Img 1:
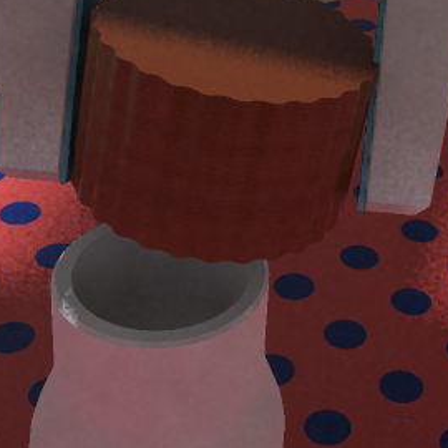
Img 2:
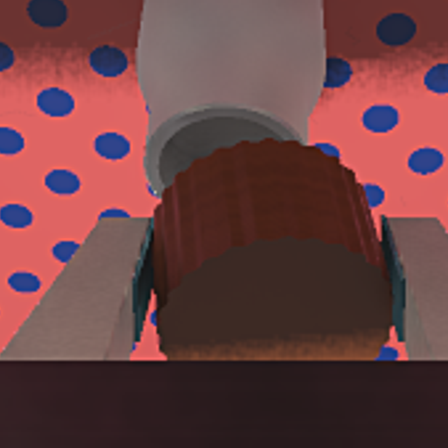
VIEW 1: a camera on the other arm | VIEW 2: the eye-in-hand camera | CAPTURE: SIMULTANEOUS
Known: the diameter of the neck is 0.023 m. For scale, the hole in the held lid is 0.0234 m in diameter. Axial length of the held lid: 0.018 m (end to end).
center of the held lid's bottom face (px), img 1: (212, 181)
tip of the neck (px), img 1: (162, 271)
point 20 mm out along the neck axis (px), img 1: (164, 115)
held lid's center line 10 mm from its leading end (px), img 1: (227, 99)
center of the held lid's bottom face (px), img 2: (261, 225)
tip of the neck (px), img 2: (226, 169)
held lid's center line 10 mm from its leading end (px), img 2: (270, 280)
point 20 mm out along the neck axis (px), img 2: (222, 278)
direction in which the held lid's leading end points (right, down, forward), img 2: [-0.12, -0.62, 0.77]
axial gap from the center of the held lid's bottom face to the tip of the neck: 11.8 mm
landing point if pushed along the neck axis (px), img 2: (261, 164)
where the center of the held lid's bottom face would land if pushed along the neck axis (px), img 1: (208, 269)
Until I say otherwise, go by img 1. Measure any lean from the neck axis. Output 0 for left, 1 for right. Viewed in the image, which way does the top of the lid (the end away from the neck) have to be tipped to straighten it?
0
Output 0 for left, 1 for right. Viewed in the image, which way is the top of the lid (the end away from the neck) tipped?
1
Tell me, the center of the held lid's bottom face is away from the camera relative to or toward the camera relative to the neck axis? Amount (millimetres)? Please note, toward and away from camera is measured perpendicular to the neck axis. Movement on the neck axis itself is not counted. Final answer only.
away, 0.2 mm
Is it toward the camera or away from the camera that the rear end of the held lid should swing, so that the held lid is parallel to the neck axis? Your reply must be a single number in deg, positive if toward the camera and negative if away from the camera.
2
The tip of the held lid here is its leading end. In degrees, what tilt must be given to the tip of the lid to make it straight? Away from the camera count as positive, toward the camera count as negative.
+2°
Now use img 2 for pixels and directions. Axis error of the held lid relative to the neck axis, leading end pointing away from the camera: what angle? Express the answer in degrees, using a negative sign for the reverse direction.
4
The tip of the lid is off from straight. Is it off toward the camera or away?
away
